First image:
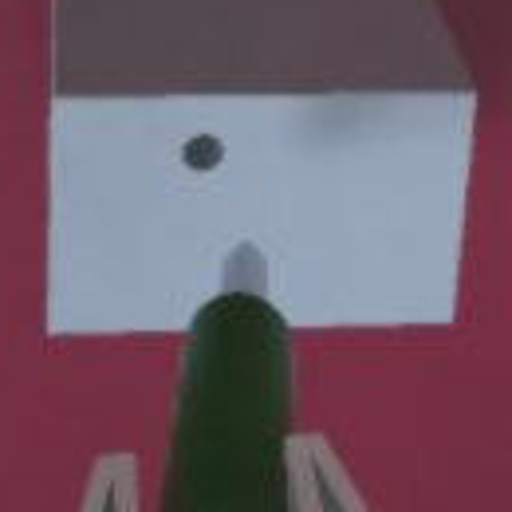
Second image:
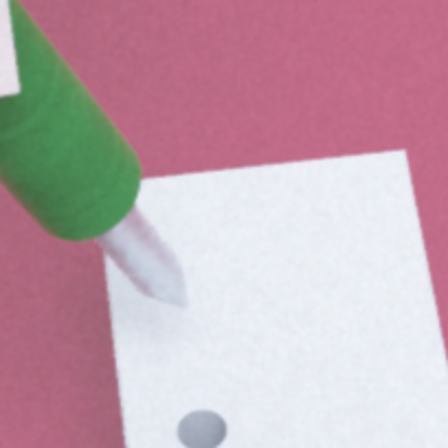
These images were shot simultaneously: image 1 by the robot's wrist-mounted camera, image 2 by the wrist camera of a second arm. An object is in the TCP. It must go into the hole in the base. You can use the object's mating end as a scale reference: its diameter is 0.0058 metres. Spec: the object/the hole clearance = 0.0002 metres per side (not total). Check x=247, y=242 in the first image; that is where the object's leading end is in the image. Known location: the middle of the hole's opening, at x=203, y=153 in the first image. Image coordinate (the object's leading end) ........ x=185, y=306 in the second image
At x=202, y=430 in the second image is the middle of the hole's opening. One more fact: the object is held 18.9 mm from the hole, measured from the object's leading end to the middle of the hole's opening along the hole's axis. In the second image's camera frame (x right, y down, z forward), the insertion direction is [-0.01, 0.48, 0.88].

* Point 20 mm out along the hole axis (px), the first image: x=217, y=249
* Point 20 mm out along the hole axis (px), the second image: x=190, y=328
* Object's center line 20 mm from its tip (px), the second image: x=119, y=227
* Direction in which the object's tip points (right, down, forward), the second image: [0.26, 0.27, 0.93]
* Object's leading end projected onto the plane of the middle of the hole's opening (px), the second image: x=196, y=402
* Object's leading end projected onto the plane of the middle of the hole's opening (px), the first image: x=231, y=151
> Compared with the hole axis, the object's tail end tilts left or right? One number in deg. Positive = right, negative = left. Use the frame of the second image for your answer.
-17
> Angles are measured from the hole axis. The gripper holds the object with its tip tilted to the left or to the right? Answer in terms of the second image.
The tip is tilted to the right.
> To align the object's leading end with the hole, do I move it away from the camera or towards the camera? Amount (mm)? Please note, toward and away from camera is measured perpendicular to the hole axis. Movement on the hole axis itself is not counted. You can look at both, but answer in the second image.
4.1 mm towards
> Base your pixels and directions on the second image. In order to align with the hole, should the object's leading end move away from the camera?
No
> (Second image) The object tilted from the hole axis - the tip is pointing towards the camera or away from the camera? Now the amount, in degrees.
10° away
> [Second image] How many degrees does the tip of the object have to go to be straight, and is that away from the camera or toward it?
10°, toward the camera
